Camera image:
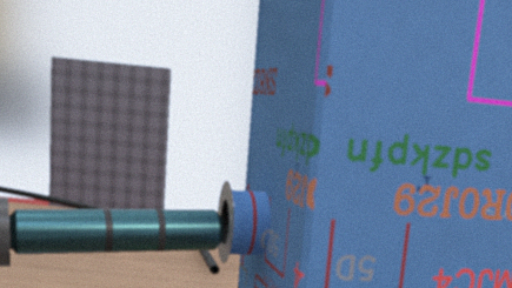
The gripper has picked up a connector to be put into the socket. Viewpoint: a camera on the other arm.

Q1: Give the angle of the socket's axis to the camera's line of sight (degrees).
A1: 79°
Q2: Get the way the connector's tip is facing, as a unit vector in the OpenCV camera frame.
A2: [0.91, -0.03, 0.40]
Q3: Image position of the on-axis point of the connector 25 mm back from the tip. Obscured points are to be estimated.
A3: x=47, y=231
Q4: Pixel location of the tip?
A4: x=219, y=229
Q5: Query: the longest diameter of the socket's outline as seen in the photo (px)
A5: 46 px
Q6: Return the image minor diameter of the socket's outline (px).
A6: 9 px
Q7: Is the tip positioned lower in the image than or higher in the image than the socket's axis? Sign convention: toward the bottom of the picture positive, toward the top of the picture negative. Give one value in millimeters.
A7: 1.2
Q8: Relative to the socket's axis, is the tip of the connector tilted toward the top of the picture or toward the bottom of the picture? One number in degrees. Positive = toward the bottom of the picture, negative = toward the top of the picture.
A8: -3
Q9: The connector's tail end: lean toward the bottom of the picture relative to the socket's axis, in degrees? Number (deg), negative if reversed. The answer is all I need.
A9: 3
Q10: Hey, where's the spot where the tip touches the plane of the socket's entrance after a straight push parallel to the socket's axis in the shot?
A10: x=224, y=229
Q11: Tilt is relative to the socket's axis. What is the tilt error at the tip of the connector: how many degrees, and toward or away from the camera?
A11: 5° away from the camera
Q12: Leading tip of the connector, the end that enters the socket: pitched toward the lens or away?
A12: Away
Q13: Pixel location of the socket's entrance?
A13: x=224, y=222
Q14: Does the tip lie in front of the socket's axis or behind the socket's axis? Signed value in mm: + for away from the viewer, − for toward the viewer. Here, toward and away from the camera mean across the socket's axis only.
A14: 0.2
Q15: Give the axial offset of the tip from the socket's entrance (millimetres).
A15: 0.7 mm
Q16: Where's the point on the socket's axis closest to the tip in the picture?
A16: x=220, y=221
